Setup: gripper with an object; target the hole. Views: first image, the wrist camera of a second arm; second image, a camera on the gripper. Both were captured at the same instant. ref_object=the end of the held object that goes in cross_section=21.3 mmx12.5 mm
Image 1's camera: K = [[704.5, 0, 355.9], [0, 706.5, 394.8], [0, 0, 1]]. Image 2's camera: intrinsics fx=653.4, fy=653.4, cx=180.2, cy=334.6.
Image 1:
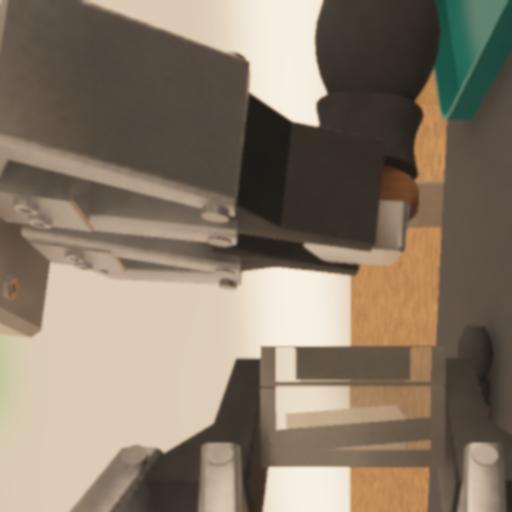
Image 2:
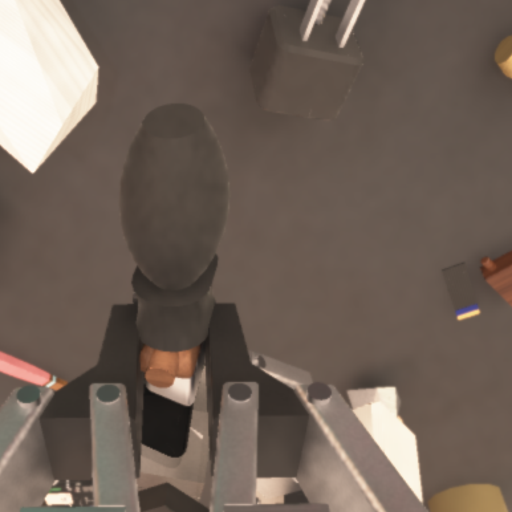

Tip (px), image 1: (354, 255)
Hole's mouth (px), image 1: (353, 346)
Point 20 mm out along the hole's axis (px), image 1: (353, 251)
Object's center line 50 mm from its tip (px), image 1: (377, 28)
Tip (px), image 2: (176, 371)
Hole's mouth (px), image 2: (161, 412)
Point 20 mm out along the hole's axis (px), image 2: (169, 368)
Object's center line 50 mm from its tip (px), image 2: (174, 191)
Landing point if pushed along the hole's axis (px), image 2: (168, 412)
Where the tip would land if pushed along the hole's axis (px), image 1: (354, 346)

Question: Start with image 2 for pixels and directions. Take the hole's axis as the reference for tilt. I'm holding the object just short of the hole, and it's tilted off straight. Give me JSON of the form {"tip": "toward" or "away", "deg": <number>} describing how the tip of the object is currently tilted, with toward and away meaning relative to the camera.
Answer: {"tip": "toward", "deg": 5.7}

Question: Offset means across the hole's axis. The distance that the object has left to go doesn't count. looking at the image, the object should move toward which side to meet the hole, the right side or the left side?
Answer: the left side

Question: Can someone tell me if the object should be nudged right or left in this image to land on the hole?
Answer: It should be nudged left.

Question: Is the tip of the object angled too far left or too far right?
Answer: Too far right

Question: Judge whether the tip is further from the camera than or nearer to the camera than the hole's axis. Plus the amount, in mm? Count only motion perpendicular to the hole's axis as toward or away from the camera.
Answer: Further, 0.4 mm

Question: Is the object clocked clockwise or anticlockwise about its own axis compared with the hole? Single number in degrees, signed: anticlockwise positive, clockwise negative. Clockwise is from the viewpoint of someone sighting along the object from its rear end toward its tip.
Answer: -5.3

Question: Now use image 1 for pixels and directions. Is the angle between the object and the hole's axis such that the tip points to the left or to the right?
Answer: Left

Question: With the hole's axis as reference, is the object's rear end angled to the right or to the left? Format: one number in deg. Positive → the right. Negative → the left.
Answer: 5.7

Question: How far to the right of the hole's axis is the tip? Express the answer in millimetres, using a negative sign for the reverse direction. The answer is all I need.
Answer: 0.4

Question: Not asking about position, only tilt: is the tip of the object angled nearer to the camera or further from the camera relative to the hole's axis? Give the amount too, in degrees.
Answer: Nearer, 7.9°

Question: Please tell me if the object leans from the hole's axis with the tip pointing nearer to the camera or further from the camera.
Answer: Nearer
